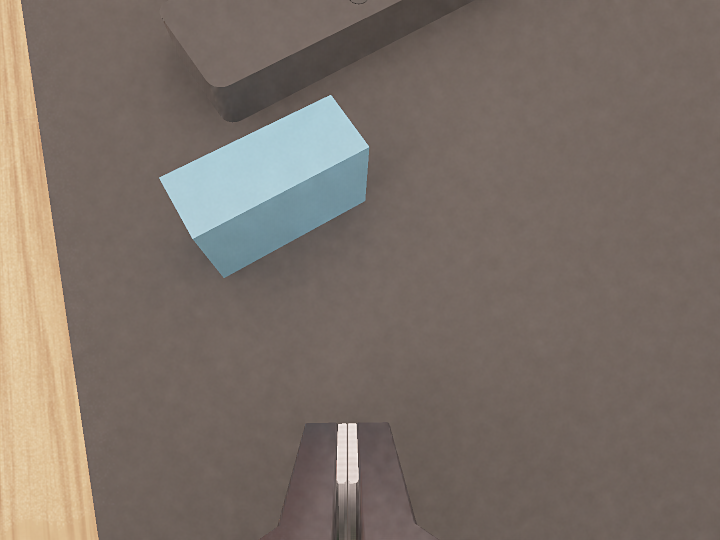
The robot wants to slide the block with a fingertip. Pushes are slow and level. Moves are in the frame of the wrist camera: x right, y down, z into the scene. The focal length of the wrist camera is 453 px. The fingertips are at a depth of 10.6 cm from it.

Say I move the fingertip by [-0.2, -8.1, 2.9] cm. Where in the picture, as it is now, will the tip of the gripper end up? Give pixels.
[343, 146]

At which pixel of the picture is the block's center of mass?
[274, 190]

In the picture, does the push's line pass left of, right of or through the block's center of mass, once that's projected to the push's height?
Right of it

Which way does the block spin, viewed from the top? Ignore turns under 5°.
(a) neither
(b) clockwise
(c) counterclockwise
c
